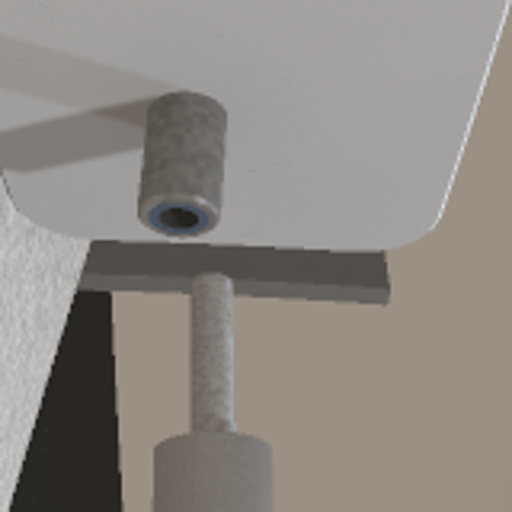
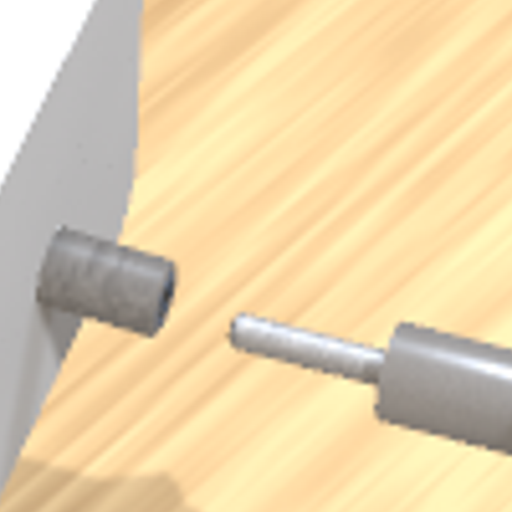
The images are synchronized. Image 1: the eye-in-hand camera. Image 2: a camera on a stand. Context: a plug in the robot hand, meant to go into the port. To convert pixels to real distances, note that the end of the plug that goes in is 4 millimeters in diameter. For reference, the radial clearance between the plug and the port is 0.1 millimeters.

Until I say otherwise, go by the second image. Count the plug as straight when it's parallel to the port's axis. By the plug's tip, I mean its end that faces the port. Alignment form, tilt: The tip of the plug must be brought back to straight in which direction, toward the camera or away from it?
The tip must be brought back 3° toward the camera.

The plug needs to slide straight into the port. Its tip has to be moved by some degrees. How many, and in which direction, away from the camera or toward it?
3 degrees, toward the camera.

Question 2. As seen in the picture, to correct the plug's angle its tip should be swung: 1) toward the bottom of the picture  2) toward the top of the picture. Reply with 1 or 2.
2

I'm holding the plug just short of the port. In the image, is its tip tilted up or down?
Down

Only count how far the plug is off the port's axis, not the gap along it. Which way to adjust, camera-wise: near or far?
Far.

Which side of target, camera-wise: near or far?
Near.
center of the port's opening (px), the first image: (178, 218)
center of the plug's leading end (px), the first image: (211, 277)
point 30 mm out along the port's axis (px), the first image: (155, 492)
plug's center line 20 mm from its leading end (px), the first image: (213, 472)
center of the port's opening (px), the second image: (165, 300)
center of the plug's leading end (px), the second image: (232, 329)
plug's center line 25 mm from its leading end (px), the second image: (452, 387)
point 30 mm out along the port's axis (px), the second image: (424, 378)
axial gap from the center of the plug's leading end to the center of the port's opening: 9.2 mm
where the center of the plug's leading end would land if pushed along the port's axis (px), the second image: (153, 305)
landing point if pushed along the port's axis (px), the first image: (216, 198)

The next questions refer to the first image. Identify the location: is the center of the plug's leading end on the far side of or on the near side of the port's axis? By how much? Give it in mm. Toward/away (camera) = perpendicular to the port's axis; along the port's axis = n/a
near side, 4.5 mm

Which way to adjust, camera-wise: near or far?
Far.
